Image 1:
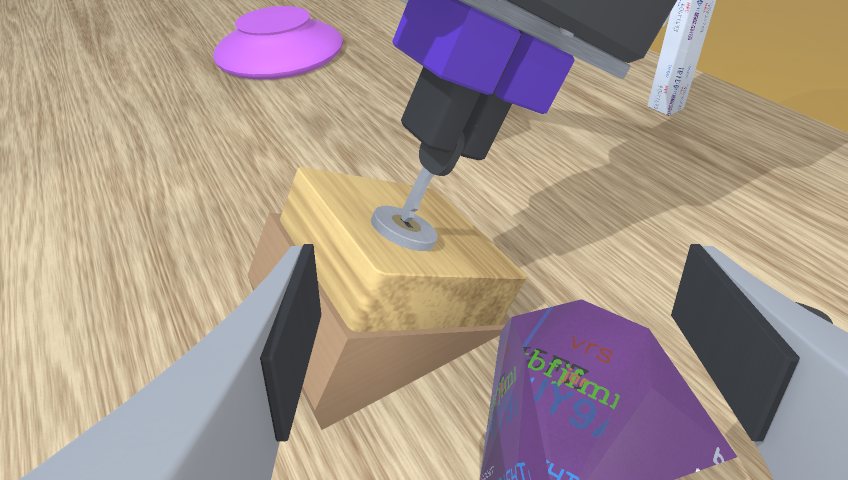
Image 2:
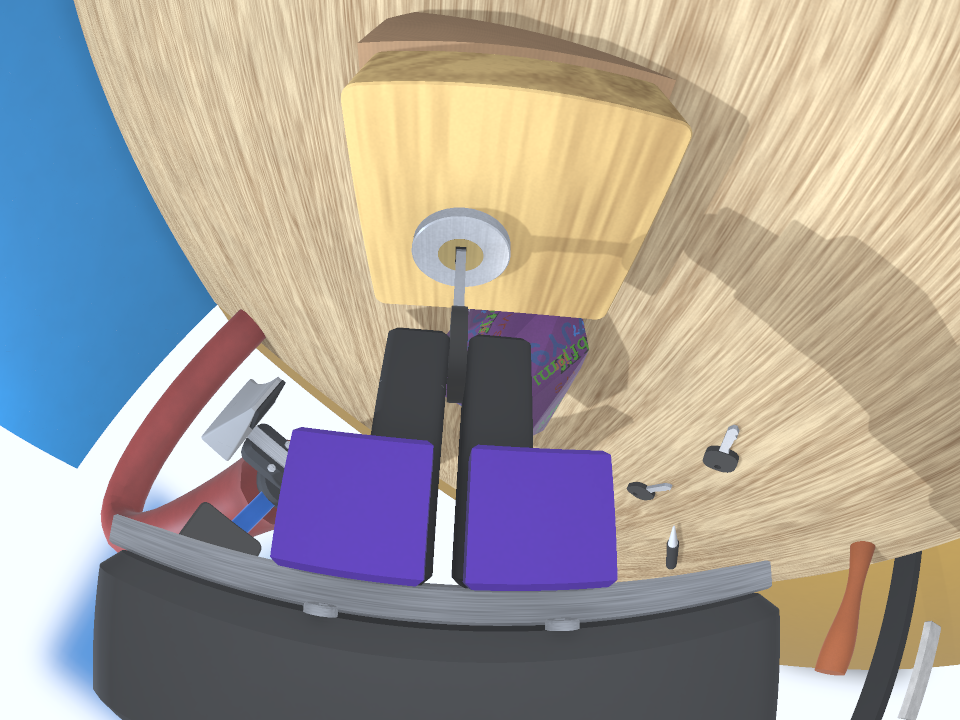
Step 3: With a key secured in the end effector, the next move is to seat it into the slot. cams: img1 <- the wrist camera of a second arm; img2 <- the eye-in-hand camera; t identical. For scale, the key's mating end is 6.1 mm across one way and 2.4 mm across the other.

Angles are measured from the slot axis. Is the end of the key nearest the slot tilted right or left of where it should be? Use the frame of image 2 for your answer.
left
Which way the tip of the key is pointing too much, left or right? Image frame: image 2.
It points too much to the left.
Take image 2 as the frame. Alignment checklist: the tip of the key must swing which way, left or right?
right
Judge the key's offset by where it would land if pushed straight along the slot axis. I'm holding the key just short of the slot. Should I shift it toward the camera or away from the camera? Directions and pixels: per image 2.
I should shift it away from the camera.
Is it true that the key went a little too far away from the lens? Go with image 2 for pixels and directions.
No
